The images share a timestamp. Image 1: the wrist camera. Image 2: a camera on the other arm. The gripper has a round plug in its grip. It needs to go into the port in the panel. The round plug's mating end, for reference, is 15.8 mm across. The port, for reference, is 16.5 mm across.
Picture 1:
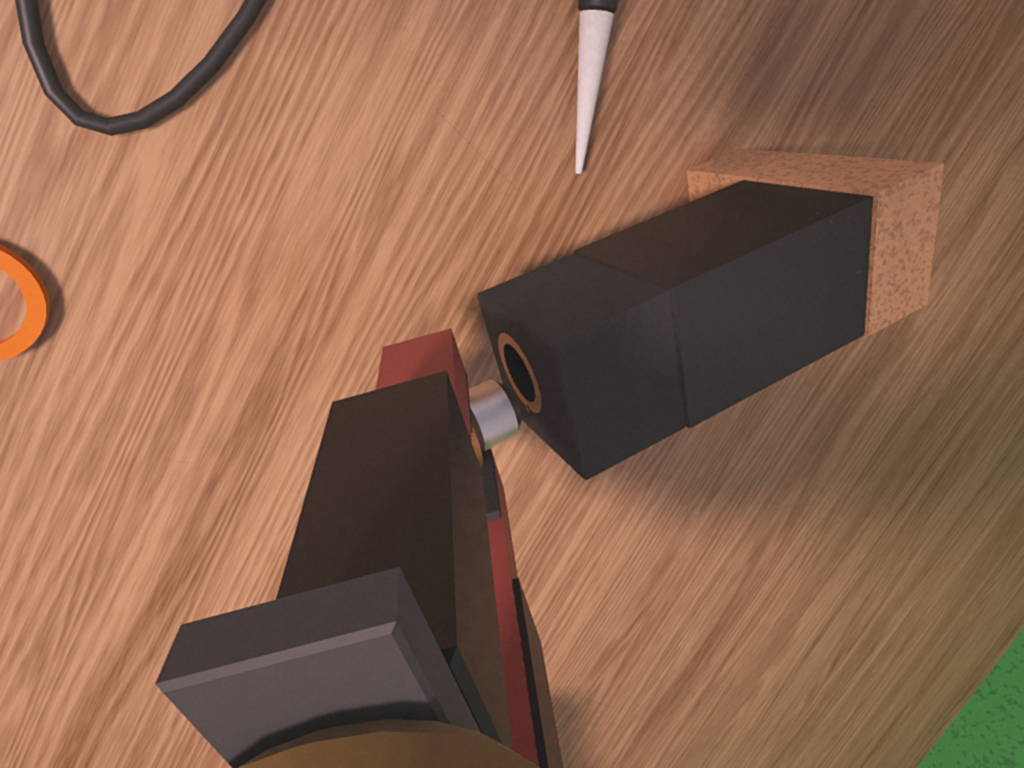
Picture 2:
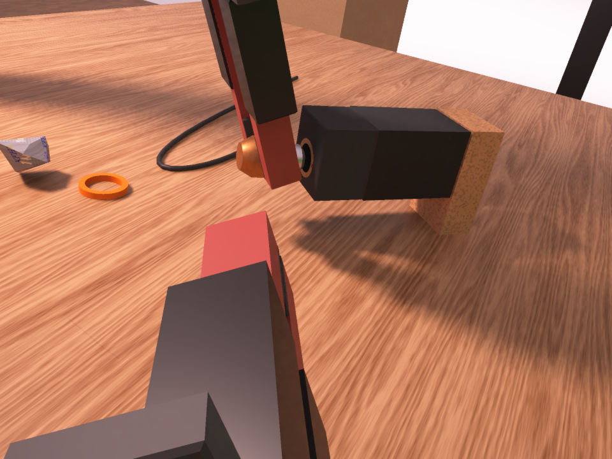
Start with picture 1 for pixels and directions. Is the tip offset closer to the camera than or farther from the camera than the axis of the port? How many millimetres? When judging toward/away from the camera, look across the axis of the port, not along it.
farther, 1 mm
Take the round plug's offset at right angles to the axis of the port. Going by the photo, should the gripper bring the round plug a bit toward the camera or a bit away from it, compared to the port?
A bit toward the camera, 1 mm.
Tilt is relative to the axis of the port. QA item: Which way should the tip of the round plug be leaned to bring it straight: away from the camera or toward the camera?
The tip should be leaned 2° toward the camera.
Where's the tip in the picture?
(510, 404)
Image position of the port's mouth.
(519, 373)
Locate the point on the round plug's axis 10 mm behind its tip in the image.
(476, 420)
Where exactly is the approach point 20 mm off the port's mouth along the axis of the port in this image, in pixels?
(448, 406)
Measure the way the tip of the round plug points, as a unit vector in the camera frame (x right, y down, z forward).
[0.87, -0.39, 0.30]
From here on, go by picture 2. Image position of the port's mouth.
(305, 157)
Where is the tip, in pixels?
(301, 158)
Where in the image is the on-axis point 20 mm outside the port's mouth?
(272, 157)
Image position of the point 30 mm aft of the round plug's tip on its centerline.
(248, 156)
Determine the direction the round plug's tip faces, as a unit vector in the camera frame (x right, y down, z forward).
[0.93, -0.01, 0.36]
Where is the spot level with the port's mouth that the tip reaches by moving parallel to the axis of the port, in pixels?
(310, 158)
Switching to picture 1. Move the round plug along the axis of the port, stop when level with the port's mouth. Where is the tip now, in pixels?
(528, 396)
